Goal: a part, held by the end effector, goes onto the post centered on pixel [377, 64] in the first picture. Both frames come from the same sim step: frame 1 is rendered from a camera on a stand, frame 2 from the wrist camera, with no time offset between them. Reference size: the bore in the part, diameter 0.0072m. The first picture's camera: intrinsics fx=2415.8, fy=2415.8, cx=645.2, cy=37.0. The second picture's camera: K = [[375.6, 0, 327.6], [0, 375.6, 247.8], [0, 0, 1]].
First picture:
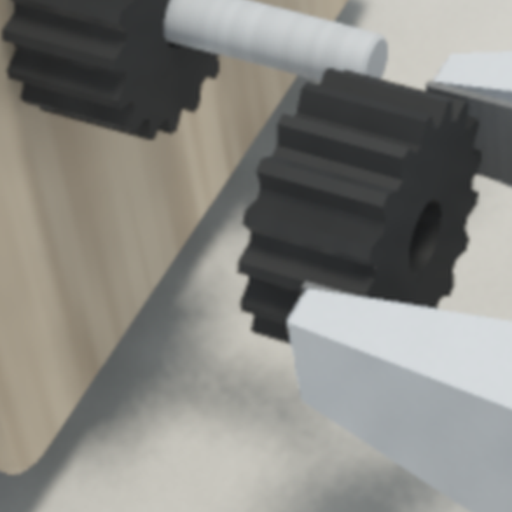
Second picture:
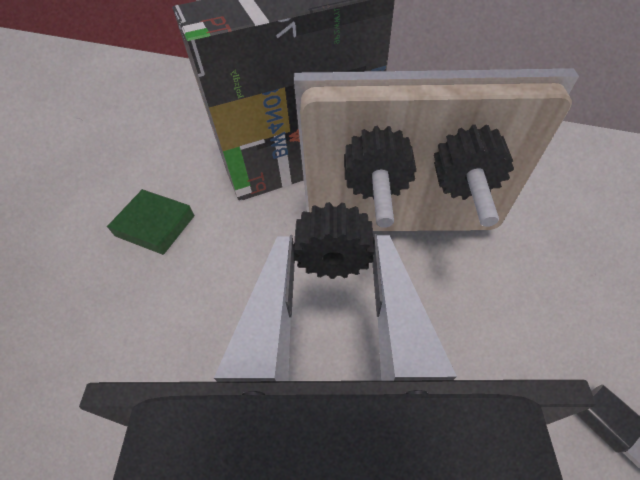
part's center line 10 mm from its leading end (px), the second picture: (333, 252)
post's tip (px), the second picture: (385, 222)
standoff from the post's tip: 0.3 mm
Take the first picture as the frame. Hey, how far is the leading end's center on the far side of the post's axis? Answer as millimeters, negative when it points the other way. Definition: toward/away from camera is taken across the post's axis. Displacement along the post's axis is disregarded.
-9.5
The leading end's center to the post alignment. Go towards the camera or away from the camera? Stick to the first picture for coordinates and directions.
away
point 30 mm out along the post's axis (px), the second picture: (394, 304)
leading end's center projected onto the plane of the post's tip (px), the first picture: (301, 201)
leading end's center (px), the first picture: (304, 202)
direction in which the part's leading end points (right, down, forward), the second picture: [0.01, -0.82, 0.57]
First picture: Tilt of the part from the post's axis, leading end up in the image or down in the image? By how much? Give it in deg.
0°
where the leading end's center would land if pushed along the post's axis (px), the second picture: (333, 227)
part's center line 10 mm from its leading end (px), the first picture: (401, 229)
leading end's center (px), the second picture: (333, 227)
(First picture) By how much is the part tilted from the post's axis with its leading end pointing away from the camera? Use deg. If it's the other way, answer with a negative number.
0
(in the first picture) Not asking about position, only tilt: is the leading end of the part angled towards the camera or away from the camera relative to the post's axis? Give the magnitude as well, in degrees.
0°
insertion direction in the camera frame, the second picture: [0.00, -0.82, 0.57]
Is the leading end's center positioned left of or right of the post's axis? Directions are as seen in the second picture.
left
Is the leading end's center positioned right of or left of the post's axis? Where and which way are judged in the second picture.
left
